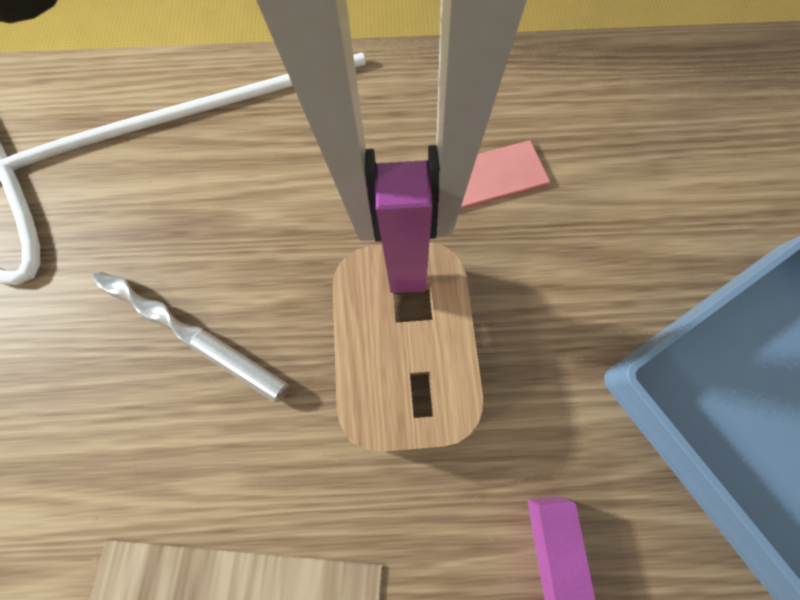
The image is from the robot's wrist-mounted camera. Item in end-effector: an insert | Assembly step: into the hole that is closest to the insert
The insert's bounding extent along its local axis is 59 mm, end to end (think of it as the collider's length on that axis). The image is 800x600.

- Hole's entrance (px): (413, 302)
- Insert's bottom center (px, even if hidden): (407, 276)
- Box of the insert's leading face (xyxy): [391, 261, 424, 291]
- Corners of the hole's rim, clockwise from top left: (392, 285), (430, 282), (434, 319), (395, 322)
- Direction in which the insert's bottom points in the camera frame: [0.04, 0.33, 0.94]
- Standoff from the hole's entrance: 0.0070 m
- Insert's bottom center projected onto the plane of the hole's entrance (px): (407, 282)
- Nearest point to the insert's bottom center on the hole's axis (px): (413, 297)
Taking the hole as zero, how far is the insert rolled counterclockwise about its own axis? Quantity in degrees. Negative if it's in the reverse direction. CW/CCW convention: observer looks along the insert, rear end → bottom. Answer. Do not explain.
-2
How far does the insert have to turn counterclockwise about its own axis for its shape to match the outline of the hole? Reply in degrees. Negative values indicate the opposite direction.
2
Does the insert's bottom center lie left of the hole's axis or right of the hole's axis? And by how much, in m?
Left, 0.0030 m
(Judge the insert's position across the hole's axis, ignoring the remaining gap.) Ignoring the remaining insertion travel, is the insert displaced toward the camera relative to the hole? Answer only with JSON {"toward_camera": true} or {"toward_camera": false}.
{"toward_camera": false}
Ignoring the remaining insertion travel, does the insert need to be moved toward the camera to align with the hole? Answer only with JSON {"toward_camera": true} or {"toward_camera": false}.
{"toward_camera": true}
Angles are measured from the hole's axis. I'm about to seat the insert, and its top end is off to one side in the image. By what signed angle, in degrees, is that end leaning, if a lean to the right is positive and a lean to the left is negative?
-2°
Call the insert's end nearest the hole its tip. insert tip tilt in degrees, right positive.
2
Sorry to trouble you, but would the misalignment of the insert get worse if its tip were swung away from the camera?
No
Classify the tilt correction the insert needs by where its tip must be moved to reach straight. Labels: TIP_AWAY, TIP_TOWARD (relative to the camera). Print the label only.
TIP_AWAY
